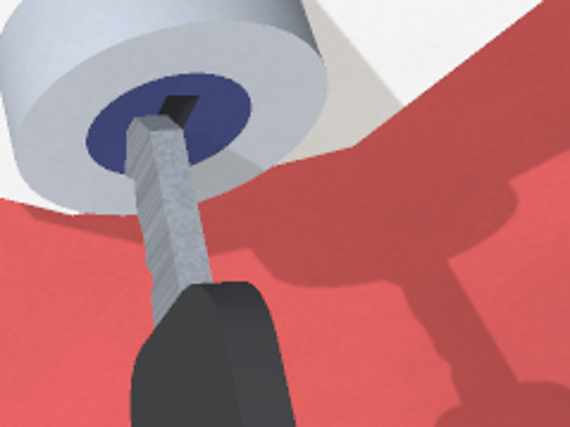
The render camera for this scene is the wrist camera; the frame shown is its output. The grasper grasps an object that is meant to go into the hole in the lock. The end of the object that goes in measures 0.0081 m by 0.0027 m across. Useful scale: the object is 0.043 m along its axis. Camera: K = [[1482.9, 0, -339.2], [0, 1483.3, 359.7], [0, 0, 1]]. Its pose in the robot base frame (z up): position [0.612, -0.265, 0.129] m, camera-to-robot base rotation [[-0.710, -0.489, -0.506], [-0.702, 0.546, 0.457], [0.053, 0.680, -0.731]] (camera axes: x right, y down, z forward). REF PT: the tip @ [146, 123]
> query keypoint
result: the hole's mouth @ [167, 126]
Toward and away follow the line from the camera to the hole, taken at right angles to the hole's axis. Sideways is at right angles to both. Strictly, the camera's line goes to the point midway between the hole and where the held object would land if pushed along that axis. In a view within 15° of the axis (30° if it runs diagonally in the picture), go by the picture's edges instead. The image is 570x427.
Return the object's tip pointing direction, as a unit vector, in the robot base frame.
[0.31, -0.31, -0.90]
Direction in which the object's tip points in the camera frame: [-0.05, -0.93, 0.36]
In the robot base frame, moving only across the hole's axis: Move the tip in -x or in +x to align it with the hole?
-x
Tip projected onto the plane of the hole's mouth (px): [140, 100]
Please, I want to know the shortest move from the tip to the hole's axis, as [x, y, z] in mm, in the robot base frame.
[-5.0, 0.0, -1.1]
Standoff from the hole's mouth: 0.0025 m
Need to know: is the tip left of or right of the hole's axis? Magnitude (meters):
0.0016 m left
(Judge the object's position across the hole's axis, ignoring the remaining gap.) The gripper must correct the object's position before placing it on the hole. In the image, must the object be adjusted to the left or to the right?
To the right
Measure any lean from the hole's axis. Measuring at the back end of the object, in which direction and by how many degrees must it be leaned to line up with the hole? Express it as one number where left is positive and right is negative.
-4°
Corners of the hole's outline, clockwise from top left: [166, 95], [200, 94], [169, 155], [136, 156]
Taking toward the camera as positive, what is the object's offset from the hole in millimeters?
4.9 mm
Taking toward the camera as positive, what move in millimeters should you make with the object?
-4.9 mm
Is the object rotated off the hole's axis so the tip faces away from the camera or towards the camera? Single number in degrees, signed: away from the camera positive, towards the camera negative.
-8
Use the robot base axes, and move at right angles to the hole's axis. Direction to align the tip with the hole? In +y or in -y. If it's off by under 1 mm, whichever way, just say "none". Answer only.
none
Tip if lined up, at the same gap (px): [174, 149]
